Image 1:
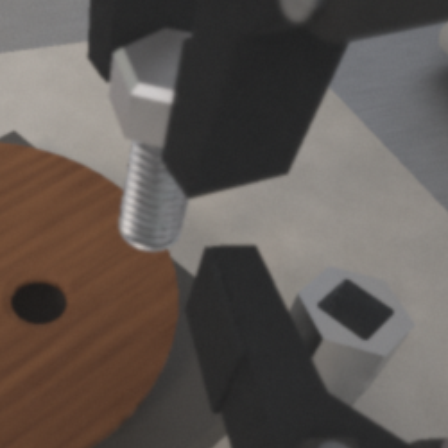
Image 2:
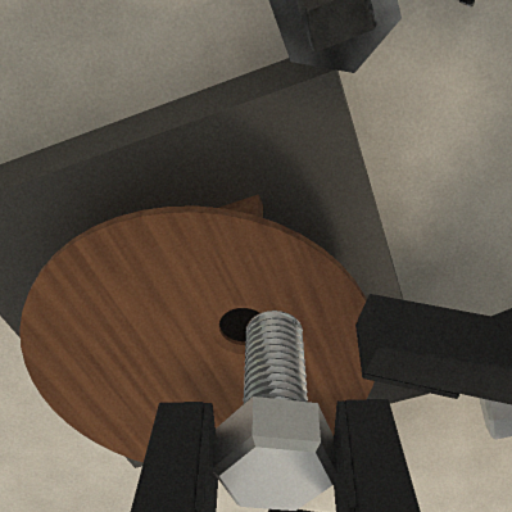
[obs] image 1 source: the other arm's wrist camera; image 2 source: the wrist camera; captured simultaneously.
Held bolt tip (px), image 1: (149, 229)
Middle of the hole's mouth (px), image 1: (39, 297)
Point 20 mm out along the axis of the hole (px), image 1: (40, 235)
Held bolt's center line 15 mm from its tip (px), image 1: (160, 171)
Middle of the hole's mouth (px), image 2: (243, 330)
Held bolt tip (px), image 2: (274, 331)
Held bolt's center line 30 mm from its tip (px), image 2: (276, 445)
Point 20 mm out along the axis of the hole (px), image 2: (241, 387)
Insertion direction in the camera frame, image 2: [-0.05, -0.70, 0.71]
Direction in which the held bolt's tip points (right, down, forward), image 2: [-0.05, -0.70, 0.71]
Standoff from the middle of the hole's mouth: 22.8 mm
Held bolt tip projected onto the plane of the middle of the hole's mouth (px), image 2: (273, 266)
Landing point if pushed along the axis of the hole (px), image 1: (135, 301)

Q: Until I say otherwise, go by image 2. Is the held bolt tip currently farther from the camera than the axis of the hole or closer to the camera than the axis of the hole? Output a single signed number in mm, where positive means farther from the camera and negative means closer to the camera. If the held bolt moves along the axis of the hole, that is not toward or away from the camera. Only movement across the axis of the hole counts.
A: -19.6

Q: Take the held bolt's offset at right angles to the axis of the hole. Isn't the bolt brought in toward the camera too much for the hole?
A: Yes

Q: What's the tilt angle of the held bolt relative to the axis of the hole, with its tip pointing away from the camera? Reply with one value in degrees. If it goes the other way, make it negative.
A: 0.3
